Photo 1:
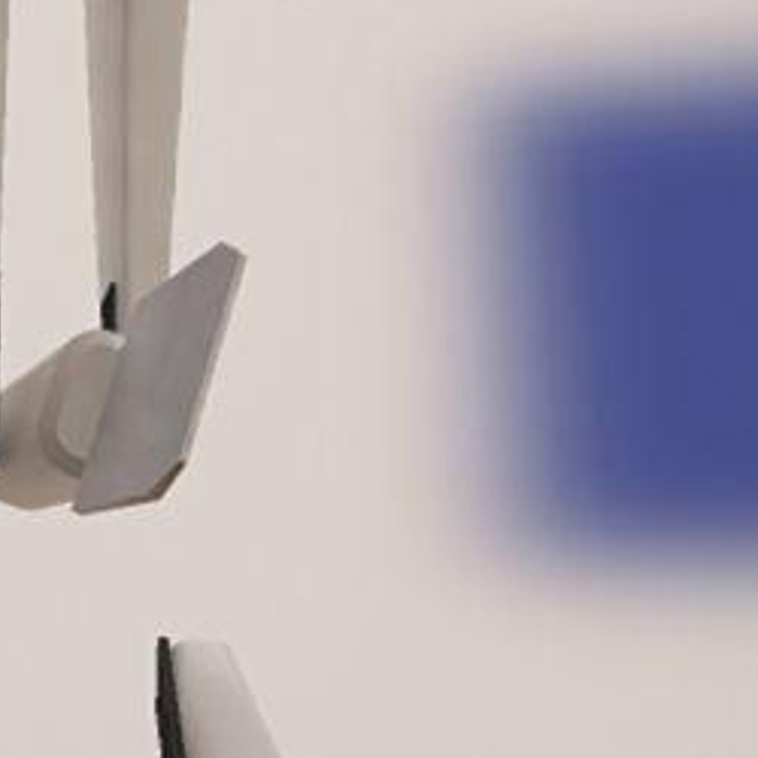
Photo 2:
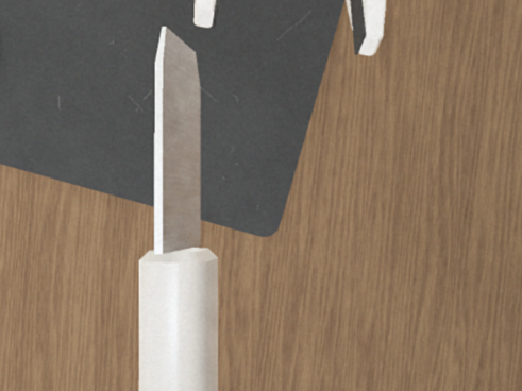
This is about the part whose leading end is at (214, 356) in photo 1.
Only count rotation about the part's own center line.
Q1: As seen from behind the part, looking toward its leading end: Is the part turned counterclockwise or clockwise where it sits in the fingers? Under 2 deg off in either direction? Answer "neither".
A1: counterclockwise
